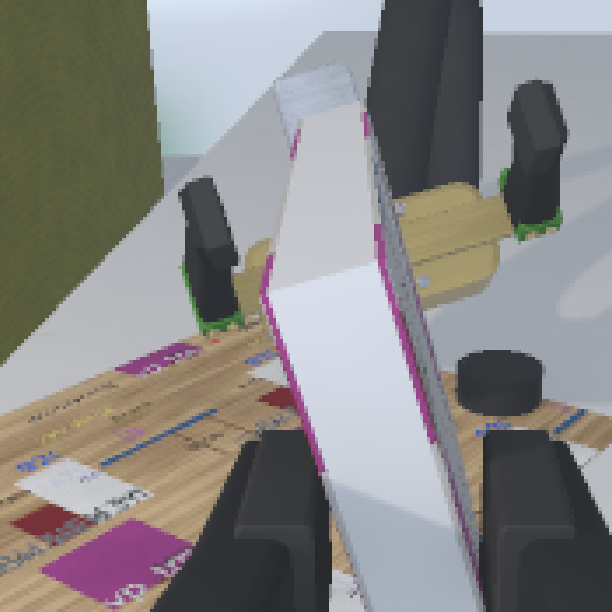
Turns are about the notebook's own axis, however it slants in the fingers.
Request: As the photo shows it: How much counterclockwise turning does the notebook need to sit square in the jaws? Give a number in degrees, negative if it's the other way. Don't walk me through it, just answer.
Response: -15

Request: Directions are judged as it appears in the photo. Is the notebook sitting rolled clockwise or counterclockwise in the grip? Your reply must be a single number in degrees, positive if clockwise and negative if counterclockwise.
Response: -15

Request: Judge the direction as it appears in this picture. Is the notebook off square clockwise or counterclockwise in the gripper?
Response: counterclockwise

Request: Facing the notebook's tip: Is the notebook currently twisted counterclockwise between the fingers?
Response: no
